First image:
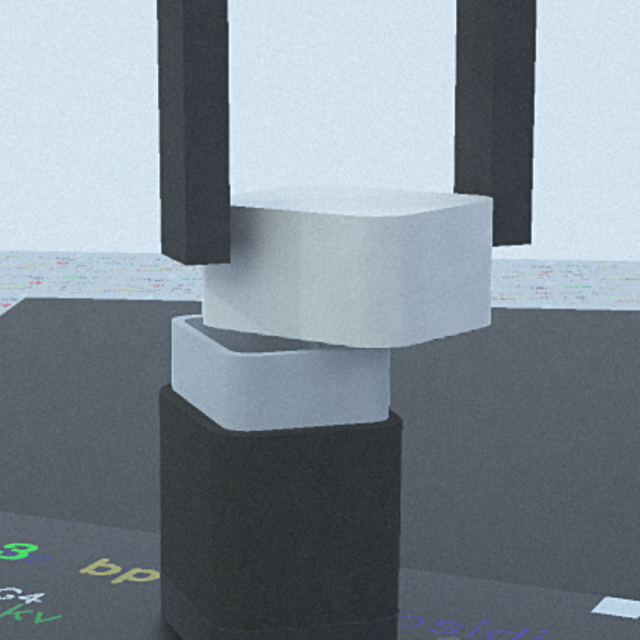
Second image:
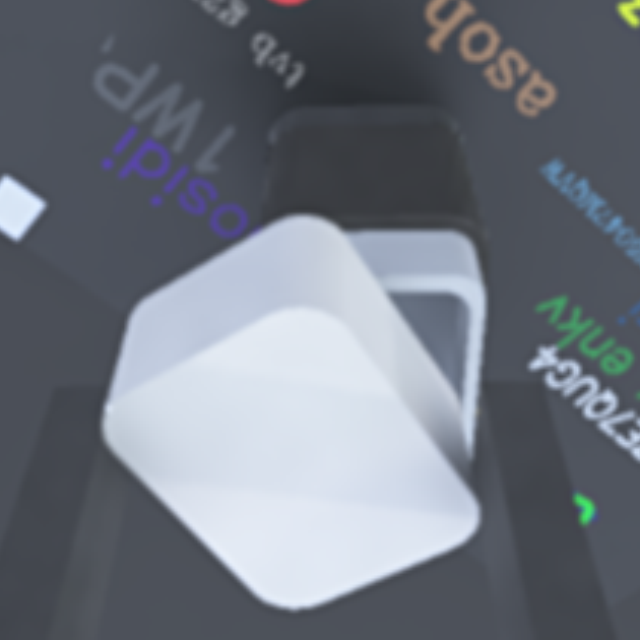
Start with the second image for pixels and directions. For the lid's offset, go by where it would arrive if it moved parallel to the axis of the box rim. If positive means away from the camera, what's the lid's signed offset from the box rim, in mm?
-7 mm
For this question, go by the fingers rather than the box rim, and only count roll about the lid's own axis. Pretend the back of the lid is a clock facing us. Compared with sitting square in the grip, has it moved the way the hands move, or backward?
It has moved backward, 32°.
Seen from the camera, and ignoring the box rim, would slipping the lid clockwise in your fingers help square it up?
Yes
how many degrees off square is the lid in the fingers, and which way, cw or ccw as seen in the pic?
32° ccw
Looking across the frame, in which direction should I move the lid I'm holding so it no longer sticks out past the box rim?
To the right.
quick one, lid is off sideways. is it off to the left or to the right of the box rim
to the left
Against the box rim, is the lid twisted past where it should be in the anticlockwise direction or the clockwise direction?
anticlockwise
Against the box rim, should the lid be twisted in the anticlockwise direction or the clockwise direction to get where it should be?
clockwise
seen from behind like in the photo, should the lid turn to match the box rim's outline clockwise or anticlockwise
clockwise
